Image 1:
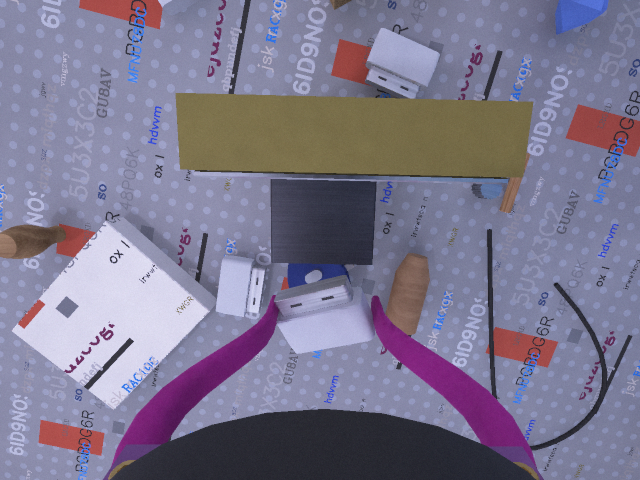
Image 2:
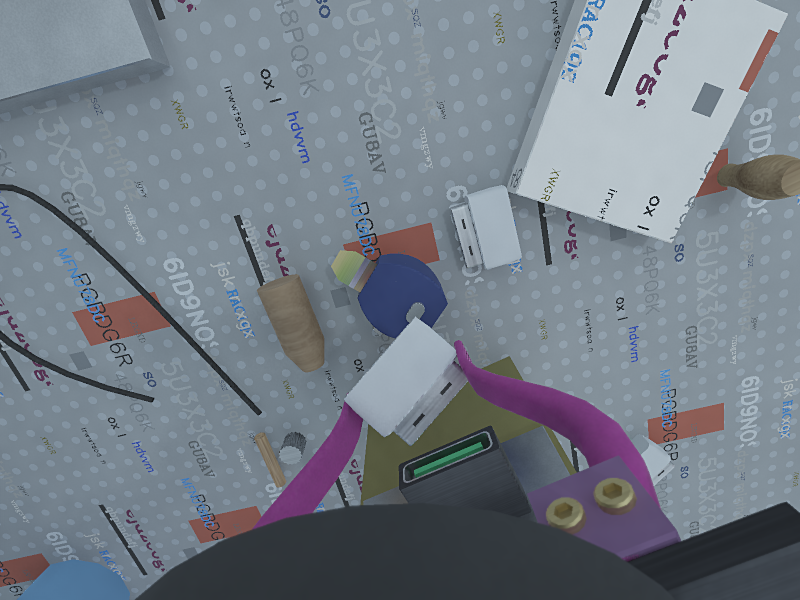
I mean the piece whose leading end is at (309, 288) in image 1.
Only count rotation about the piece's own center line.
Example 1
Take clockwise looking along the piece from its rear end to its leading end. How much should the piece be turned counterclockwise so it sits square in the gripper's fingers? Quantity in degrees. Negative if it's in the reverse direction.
-9

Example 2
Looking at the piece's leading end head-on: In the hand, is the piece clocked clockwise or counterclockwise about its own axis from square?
clockwise

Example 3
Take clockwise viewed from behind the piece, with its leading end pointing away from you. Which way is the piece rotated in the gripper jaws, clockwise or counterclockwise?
counterclockwise

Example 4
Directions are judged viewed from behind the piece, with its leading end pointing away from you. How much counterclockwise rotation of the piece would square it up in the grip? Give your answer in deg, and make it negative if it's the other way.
-9
